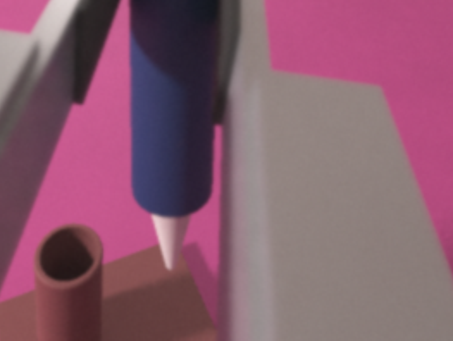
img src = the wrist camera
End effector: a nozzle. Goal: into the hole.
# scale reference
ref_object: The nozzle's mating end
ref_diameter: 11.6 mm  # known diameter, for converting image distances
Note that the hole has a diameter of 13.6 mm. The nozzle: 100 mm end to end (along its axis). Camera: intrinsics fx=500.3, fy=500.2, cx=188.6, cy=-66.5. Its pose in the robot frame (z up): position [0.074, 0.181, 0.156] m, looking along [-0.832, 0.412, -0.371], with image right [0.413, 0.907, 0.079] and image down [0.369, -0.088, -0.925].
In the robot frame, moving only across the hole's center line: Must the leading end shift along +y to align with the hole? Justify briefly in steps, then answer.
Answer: Move right ≈ -24.0 mm, along [0.33, 0.94, 0.00]
Move to the far side ≈ 5.9 mm, along [-0.94, 0.33, 0.00]
y: -24.0 × 0.94 + 5.9 × 0.33 = -20.6 mm
Final answer: No

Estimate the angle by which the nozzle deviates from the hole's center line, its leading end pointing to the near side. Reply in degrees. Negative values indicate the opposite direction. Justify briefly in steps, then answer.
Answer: If it were straight, the nozzle would be seen about 35° from end-on
It's seen about 41° from end-on
Its upper end leans 41 - 35 = 6° to the far side, so its leading end points to the near side
Final answer: +6

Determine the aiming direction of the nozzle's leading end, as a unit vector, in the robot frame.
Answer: [0.13, 0.01, -0.99]

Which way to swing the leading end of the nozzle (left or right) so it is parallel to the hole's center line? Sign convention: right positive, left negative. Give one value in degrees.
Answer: -3

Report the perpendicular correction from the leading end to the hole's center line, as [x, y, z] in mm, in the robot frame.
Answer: [-13.5, -20.7, 0.0]

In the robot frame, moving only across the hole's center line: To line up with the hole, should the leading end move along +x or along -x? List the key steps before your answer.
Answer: Move right ≈ -24.0 mm, along [0.33, 0.94, 0.00]
Move to the far side ≈ 5.9 mm, along [-0.94, 0.33, 0.00]
x: -24.0 × 0.33 + 5.9 × -0.94 = -13.5 mm
Final answer: -x

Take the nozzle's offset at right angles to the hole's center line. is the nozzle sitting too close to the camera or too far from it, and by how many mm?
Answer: too close to the camera, 5.9 mm

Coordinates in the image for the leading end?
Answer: [171, 265]

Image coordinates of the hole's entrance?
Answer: [68, 252]

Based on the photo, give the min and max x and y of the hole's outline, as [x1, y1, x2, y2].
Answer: [39, 226, 97, 281]

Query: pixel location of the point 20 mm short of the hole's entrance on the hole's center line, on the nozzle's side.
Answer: [67, 191]

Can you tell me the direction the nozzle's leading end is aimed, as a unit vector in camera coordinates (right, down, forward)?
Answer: [-0.02, 0.96, 0.27]

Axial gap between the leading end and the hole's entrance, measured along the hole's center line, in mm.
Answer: 3.1 mm

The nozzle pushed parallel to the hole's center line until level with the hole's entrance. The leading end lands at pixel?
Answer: [170, 274]

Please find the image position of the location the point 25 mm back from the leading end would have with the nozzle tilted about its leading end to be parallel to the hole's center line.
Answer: [179, 185]

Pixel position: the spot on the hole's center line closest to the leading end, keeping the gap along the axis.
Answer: [68, 243]
